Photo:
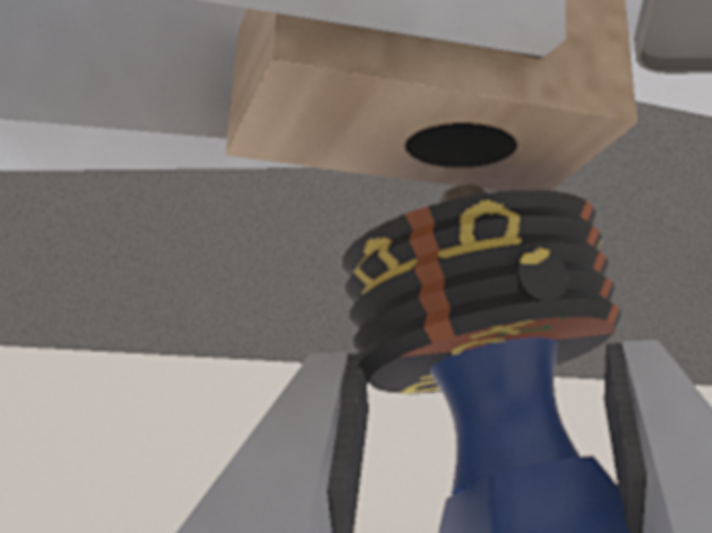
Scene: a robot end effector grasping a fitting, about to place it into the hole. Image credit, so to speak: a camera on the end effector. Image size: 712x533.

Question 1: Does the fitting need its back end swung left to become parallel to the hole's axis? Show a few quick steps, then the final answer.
Tip at [461, 192]
30 mm back along its center line: [512, 449]
If it were straight, that would be at [464, 456]
The difference has a component of 48.5 px right
At about 9.41 px/mm, that's 48.5 / 9.41 = 5.2 mm
Its back end leans asin(5.2 / 30) = 10° that way, so its tip points left
=> Yes
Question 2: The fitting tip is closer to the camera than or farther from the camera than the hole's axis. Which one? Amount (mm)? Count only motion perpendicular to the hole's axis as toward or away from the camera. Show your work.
Tip at [461, 192], hole at [461, 146]
Gap along the axis ≈ 1.3 mm
Pushed straight in, it lands at [461, 182]
Its miss has a component of 35.9 px farther from the camera
Scale that way ≈ 3.41 px/mm
Offset = 35.9 / 3.41 = 10.5 mm
=> Farther, 10.5 mm
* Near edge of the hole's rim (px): [461, 122]
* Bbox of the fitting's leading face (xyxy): [441, 184, 481, 201]
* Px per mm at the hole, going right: 9.1
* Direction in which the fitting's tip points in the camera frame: [-0.22, -0.88, 0.42]
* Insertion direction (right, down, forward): [-0.05, -0.90, 0.44]
